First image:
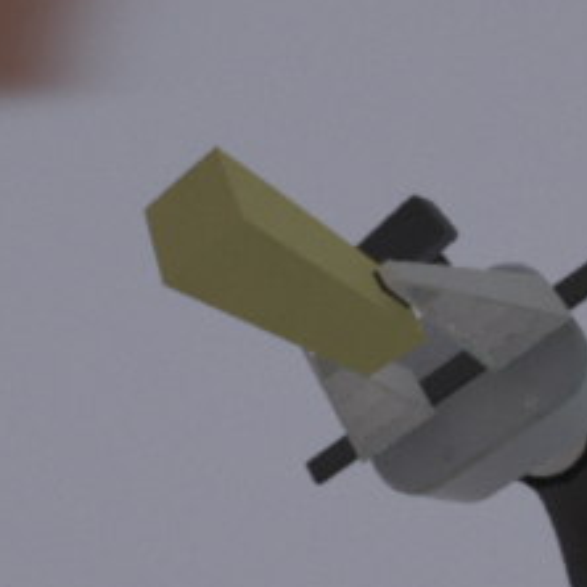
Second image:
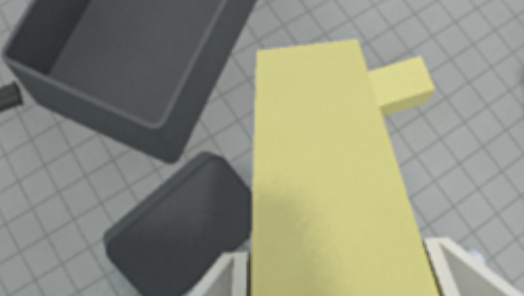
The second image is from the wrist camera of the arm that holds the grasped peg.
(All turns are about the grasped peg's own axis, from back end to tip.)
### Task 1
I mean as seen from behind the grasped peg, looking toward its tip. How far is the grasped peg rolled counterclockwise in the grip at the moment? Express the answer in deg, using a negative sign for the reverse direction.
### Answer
4
